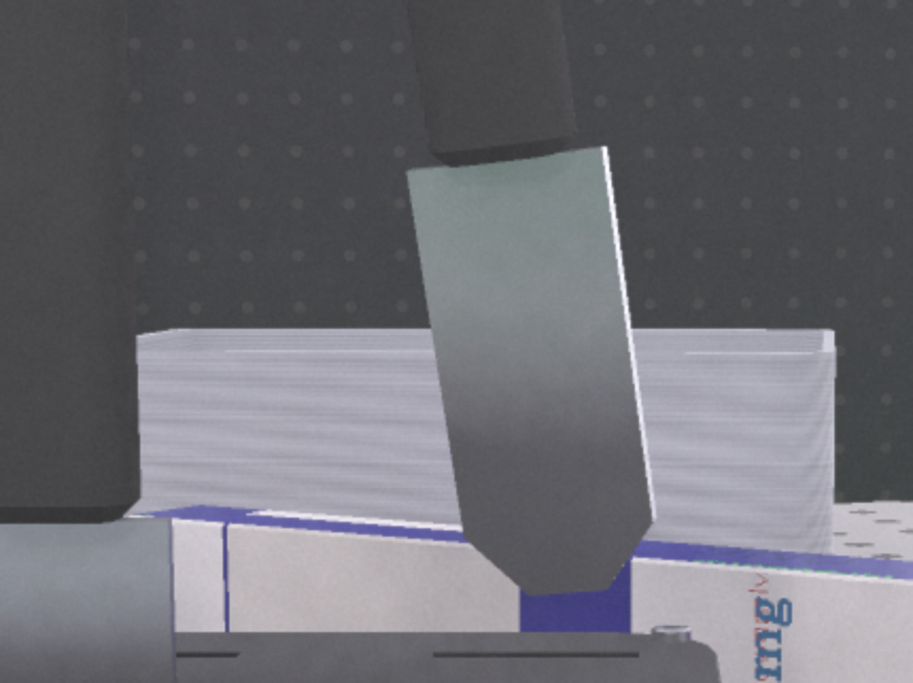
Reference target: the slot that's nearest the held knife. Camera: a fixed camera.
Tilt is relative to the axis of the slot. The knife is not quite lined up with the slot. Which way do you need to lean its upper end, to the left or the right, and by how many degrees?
To the right, 7.8°

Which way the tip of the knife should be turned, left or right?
It should be turned to the left.

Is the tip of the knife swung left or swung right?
It's swung right.

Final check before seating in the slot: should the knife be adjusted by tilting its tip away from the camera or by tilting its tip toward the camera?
It should be adjusted by tilting its tip 5.9° toward the camera.

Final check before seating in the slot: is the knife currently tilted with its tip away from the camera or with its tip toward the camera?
It is tilted with its tip 5.9° away from the camera.

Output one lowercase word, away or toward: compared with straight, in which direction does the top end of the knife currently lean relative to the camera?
toward

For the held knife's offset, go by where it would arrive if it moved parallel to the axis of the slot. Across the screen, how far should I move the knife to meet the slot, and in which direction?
4 mm to the left

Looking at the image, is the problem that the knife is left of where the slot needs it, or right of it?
It's right of it.
